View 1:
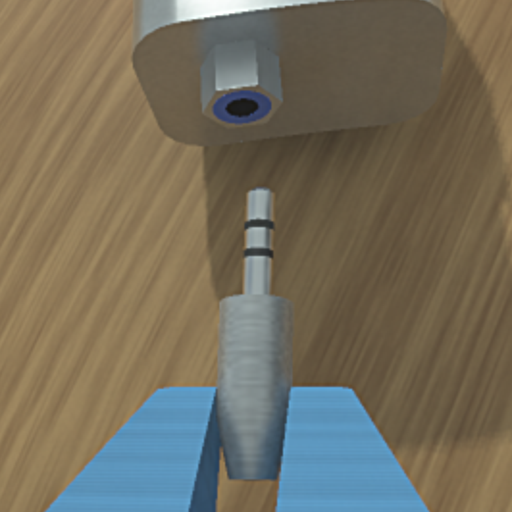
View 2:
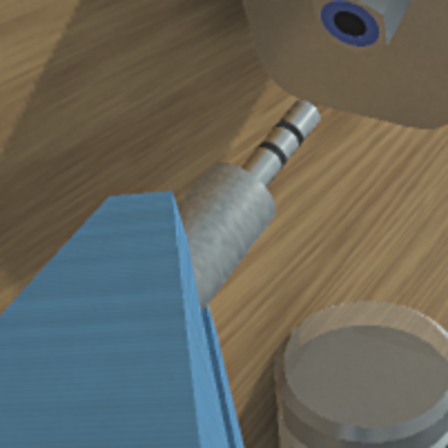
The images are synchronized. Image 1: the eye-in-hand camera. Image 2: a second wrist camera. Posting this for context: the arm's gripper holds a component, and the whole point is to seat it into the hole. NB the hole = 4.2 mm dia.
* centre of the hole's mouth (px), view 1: (242, 107)
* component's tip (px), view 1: (261, 191)
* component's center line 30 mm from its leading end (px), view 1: (253, 442)
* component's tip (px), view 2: (308, 109)
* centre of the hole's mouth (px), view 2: (349, 23)
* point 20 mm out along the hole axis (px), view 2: (278, 150)
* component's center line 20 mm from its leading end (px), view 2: (208, 233)
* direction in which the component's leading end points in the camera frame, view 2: [0.51, -0.73, 0.46]
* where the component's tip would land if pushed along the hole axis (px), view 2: (351, 33)
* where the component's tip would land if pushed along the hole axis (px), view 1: (254, 105)
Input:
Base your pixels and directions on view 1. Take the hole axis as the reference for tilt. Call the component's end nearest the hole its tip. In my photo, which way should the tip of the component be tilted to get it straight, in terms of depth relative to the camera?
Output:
Away from the camera
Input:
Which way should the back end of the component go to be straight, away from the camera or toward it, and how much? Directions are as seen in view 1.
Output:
Toward the camera, 6 degrees.
